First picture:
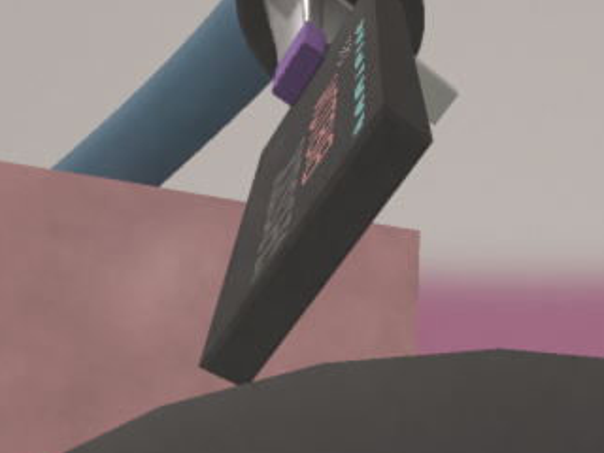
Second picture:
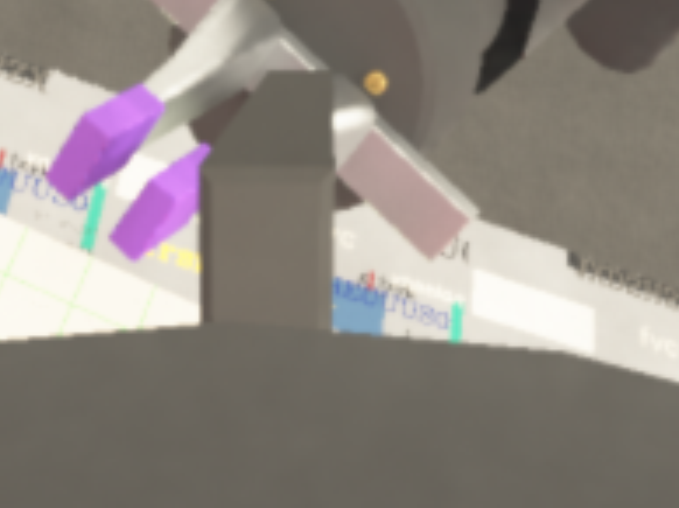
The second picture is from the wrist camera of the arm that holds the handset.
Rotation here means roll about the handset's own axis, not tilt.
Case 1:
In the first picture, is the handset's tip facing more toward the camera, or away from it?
toward

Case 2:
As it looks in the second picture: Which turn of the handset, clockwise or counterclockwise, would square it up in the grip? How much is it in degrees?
0°

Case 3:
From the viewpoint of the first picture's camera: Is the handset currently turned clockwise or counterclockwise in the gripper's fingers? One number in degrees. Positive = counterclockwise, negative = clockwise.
0
